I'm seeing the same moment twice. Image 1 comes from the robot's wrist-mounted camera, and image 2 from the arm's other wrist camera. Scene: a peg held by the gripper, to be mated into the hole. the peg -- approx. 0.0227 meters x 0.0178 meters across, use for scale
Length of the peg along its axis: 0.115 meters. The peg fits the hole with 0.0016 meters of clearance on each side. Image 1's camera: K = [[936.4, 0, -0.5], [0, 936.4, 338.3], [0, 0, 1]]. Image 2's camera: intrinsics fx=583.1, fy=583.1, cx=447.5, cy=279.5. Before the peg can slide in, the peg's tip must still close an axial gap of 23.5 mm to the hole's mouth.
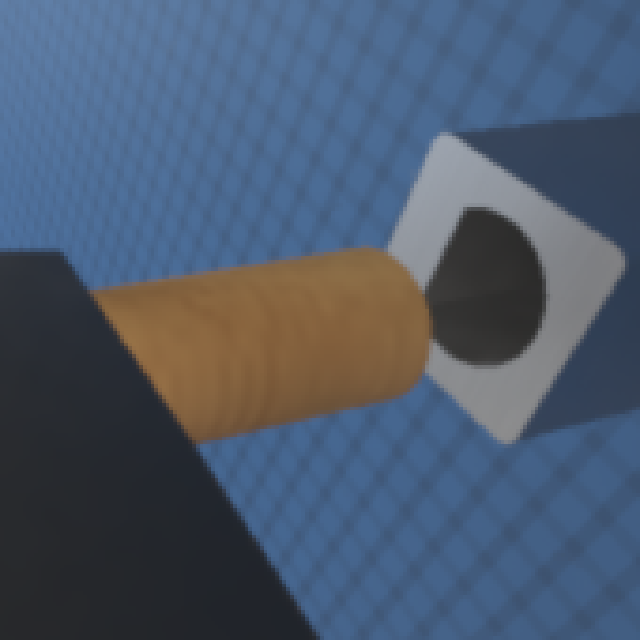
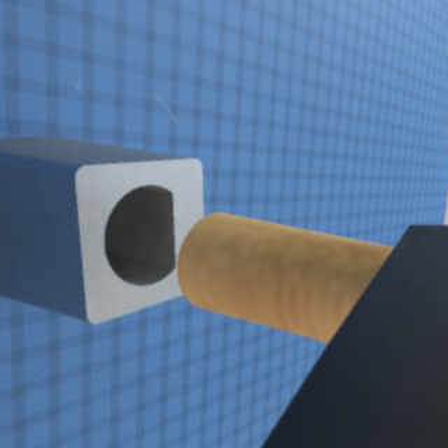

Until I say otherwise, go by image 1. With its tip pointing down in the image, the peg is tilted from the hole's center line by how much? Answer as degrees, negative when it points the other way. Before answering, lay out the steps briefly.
Tip at x=377, y=323
30 mm back along its center line: x=203, y=356
If it were straight, that would be at x=202, y=356
The difference has a component of 0.2 px down in the image
At about 7.37 px/mm, that's 0.2 / 7.37 = 0.0 mm
Its back end leans asin(0.0 / 30) = 0° that way
Answer: 0

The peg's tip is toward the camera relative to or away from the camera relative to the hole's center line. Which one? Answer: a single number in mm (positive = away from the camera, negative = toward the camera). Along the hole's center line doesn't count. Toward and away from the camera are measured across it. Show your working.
Image 1: tip at x=377, y=323, hole at x=474, y=287
Image 2: tip at x=211, y=260, hole at x=149, y=236
Let g be the gap along the axis, d the offset away from image 1's camera, and s the offset downward in image 1
s ≈ 2.5 mm
In image 1 it looks 13.4 mm out along the axis: 0.69 g + 0.73 d - 0.01 s = 13.4
In image 2 it looks 2.4 mm across the axis (down is positive): -0.91 d - 0.42 s = 2.4
Solving: g = 23.5 mm, d = -3.8 mm
Answer: -3.8

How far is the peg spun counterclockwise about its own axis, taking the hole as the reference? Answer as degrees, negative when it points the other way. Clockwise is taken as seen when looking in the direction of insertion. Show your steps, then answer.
Across its tip, its midline runs from x=363, y=382 to x=391, y=259
Matched to the hole, that would run from x=353, y=374 to x=402, y=267
So it's rolled about 13° counterclockwise
Answer: 13

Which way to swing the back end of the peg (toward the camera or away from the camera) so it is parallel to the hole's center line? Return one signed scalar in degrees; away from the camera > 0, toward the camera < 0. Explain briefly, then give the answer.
Tip at x=377, y=323
30 mm back along its center line: x=203, y=356
If it were straight, that would be at x=202, y=356
The difference has a component of 1.0 px toward the camera
At about 3.93 px/mm, that's 1.0 / 3.93 = 0.3 mm
Its back end leans asin(0.3 / 30) = 1° that way, so its tip points away from the camera
Answer: 1

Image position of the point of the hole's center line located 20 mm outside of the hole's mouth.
x=374, y=306

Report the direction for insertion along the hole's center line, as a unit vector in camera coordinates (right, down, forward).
[0.93, -0.16, 0.34]

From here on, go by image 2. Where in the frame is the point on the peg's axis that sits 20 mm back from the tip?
x=282, y=276

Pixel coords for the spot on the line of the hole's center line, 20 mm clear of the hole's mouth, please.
x=212, y=249

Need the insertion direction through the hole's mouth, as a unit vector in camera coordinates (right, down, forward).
[-0.93, -0.19, 0.32]

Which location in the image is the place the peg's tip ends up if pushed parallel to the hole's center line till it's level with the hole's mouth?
x=134, y=242

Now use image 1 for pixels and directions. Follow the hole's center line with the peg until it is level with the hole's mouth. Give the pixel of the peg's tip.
x=497, y=299

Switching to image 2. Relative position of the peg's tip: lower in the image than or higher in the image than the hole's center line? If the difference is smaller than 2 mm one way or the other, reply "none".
lower

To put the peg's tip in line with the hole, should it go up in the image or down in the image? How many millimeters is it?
2.4 mm up
